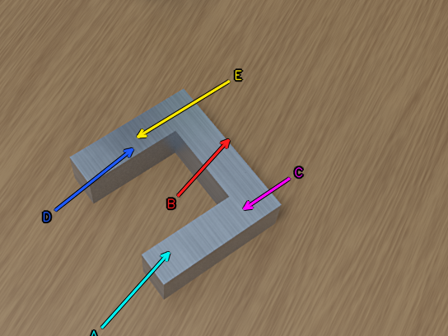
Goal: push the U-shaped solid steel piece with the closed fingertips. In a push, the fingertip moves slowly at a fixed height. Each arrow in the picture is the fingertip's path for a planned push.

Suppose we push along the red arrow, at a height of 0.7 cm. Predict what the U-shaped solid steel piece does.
It slides along with almost no turn.
